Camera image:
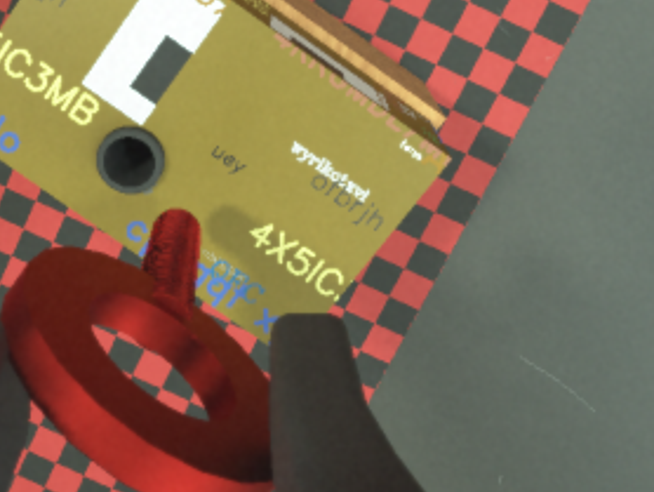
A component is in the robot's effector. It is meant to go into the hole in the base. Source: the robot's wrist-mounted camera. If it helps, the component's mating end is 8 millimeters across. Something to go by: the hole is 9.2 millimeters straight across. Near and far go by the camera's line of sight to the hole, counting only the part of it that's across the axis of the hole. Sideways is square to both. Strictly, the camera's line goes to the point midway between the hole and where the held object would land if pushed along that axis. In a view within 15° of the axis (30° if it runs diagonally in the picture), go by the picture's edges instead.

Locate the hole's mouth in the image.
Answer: x=129, y=162

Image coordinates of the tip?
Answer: x=176, y=231

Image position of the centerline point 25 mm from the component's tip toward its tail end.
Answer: x=165, y=294

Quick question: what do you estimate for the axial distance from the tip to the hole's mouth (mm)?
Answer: 15.5

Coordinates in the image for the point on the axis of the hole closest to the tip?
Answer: x=111, y=191

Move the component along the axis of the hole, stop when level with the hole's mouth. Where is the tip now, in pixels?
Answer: x=188, y=198

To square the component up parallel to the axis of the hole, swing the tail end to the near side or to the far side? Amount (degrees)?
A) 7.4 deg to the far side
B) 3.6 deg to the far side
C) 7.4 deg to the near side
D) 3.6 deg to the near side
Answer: B

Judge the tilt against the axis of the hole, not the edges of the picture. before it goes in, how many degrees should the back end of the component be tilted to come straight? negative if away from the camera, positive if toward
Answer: -3.6°

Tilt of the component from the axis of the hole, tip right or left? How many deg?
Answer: 2.6 deg left

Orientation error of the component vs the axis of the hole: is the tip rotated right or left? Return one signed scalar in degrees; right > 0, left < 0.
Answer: -2.6

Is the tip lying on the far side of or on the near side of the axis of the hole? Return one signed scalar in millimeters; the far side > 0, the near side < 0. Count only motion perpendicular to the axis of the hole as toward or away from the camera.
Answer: +1.4

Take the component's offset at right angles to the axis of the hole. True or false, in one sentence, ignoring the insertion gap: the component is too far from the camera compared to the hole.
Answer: True, it is too far from the camera.
